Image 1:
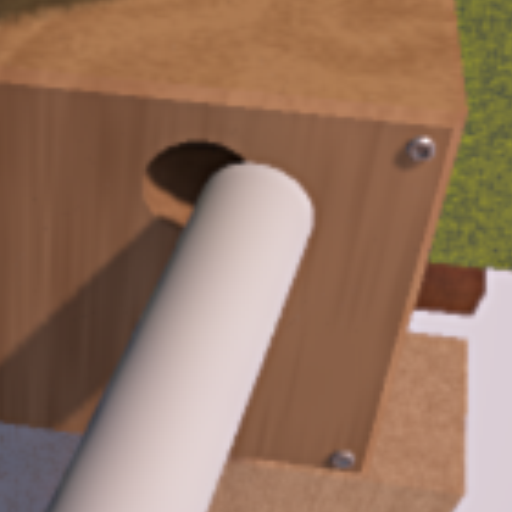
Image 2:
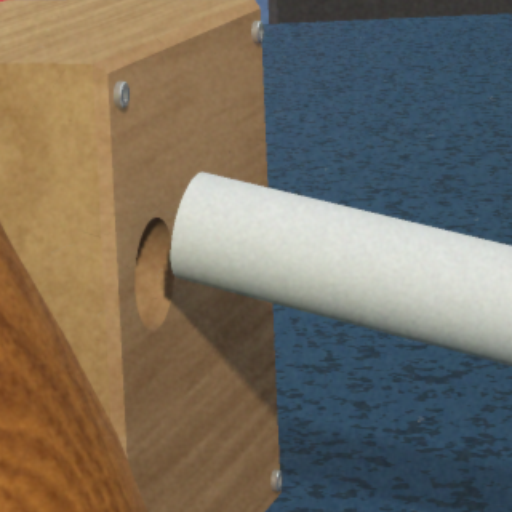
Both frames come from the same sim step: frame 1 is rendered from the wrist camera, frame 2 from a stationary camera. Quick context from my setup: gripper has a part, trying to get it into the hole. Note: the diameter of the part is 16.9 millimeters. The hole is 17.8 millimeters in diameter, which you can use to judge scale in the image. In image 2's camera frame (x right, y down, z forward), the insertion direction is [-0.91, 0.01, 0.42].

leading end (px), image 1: (255, 211)
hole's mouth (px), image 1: (199, 188)
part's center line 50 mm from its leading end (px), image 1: (155, 445)
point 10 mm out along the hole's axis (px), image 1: (193, 228)
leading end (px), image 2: (191, 225)
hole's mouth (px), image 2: (155, 273)
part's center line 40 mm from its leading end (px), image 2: (444, 288)
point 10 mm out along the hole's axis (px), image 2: (215, 277)
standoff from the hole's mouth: 0.0073 m
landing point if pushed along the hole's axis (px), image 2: (147, 223)
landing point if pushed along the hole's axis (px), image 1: (258, 182)
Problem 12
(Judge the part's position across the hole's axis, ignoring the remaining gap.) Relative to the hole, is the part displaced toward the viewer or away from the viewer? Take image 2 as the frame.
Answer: Toward the viewer
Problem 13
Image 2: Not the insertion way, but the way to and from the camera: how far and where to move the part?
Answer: 4.5 mm farther from the camera
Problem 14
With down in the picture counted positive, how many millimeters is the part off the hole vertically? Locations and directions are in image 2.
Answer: -7.8 mm
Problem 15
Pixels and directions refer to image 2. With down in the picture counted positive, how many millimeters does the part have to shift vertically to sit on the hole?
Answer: 7.8 mm
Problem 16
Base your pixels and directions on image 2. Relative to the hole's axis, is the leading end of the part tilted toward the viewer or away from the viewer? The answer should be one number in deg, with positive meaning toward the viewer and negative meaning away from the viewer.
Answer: 2
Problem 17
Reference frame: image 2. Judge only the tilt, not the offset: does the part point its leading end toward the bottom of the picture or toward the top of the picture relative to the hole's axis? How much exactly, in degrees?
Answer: up, 11 deg
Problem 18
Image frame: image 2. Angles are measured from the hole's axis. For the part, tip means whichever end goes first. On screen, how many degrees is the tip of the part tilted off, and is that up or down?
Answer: 11°, up
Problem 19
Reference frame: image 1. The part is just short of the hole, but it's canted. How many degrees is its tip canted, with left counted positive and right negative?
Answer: -11°
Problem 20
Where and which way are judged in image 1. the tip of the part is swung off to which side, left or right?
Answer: right
